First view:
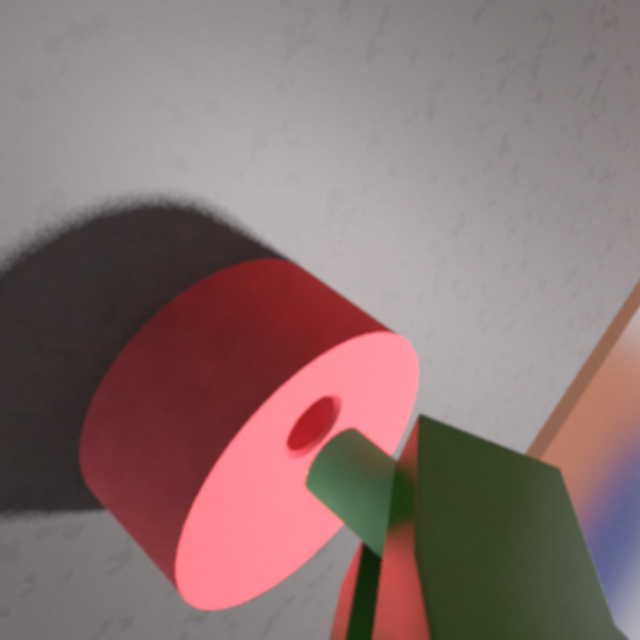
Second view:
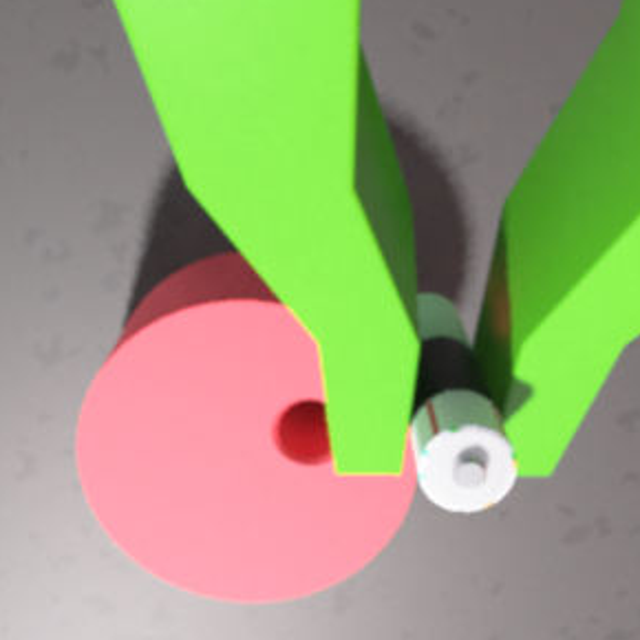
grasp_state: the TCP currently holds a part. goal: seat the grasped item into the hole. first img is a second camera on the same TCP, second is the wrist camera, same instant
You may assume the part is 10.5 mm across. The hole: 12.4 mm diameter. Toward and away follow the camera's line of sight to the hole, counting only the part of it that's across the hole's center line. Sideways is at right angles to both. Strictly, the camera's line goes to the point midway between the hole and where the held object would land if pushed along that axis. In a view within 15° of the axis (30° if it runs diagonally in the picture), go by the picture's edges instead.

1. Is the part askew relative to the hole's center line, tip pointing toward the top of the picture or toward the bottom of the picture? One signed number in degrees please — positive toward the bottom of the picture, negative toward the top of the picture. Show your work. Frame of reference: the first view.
Tip at (331, 458)
10 mm back along its center line: (383, 502)
If it were straight, that would be at (383, 503)
The difference has a component of 0.7 px toward the top of the picture
At about 8.03 px/mm, that's 0.7 / 8.03 = 0.1 mm
Its back end leans asin(0.1 / 10) = 1° that way, so its tip points toward the bottom of the picture
Final answer: 1

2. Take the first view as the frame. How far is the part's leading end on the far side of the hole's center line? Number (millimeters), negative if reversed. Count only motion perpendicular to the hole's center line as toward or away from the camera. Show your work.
The first view: tip at (331, 458), hole at (314, 426)
The second view: tip at (425, 325), hole at (310, 431)
Let g be the gap along the axis, d the offset away from the first view's camera, and s the offset downward in the first view
s ≈ 2.0 mm
In the first view it looks 4.7 mm out along the axis: 0.89 g + 0.46 d = 4.7
In the second view it looks 16.5 mm across the axis (right is positive): -0.53 d - 0.85 s = 16.5
Solving: g = 23.0 mm, d = -34.3 mm
Final answer: -34.3

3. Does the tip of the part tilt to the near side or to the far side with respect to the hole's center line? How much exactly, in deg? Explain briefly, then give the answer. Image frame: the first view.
If it were straight, the part would be seen about 65° from end-on
It's seen about 65° from end-on
Its back end leans 65 - 65 = 0°
Final answer: 0°
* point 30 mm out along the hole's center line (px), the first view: (431, 525)
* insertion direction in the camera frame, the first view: [-0.77, -0.43, 0.47]
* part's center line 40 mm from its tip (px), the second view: (463, 452)
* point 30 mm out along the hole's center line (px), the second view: (306, 519)
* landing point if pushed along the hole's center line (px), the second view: (413, 278)
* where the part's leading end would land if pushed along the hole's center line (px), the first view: (228, 369)

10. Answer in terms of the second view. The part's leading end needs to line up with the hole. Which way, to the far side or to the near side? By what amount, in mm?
far side, 27.9 mm

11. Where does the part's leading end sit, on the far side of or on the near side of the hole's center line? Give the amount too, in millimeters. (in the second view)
near side, 27.9 mm
